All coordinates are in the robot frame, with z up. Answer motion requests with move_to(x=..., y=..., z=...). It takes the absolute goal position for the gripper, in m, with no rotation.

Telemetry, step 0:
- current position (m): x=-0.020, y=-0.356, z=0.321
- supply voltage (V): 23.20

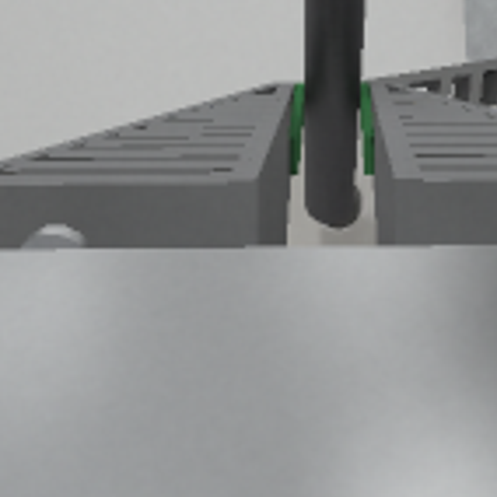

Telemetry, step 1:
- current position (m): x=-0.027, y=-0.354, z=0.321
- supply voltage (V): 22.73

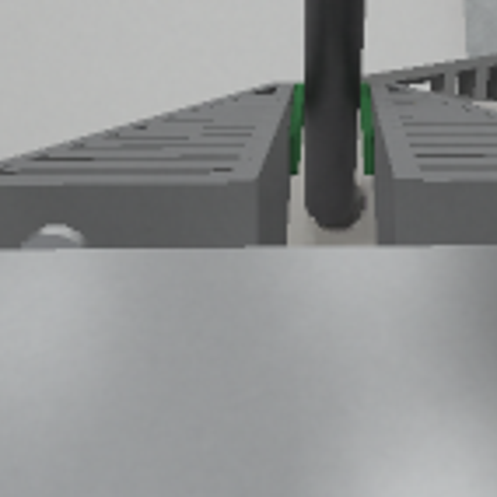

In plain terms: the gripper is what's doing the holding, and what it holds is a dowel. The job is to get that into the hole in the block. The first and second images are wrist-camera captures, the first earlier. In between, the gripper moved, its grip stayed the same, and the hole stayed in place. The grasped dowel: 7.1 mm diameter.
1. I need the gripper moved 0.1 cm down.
move_to(x=-0.027, y=-0.354, z=0.320)
